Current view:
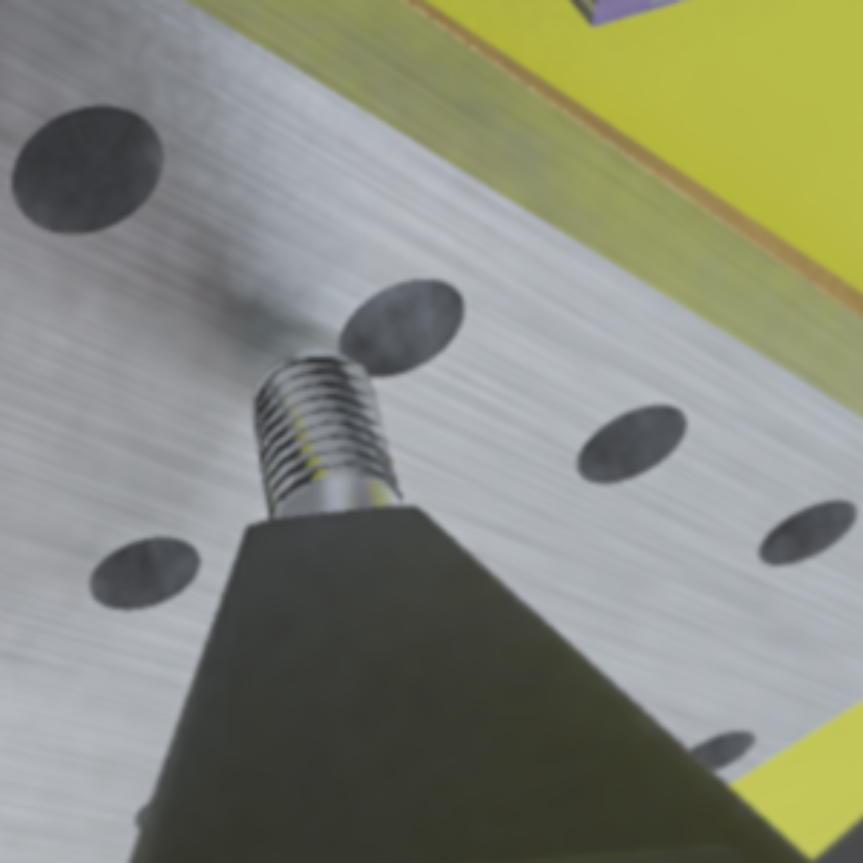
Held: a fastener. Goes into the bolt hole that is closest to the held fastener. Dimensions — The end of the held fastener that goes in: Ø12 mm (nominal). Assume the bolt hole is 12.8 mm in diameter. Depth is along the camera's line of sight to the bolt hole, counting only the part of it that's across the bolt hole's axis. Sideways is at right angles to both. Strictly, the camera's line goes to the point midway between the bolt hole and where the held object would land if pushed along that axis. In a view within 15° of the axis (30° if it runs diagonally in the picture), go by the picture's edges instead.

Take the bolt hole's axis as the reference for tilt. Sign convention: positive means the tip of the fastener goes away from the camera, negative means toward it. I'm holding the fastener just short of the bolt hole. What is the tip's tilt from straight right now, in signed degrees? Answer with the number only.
13.0

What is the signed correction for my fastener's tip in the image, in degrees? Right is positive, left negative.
-7.6°

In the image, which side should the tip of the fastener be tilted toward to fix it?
Left

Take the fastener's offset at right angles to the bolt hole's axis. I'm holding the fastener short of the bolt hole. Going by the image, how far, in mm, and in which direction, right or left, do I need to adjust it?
10 mm, right

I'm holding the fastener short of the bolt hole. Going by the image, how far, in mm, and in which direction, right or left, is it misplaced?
10 mm, left

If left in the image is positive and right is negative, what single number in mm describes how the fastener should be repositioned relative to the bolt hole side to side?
-10 mm
